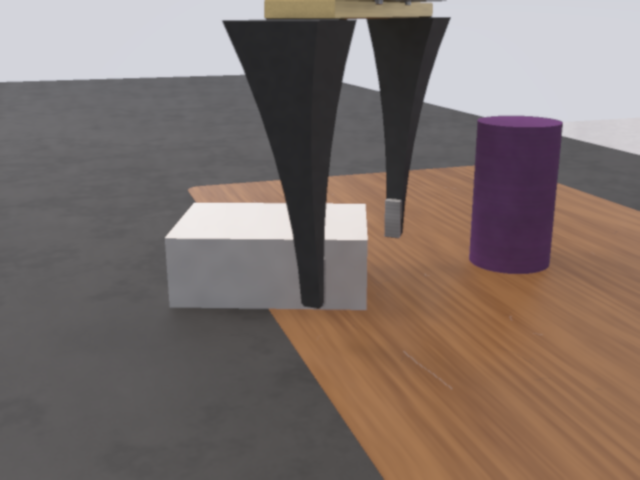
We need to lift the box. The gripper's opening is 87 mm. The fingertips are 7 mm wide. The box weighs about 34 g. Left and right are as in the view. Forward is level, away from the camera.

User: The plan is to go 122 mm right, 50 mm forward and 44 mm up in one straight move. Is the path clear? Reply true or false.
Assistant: false
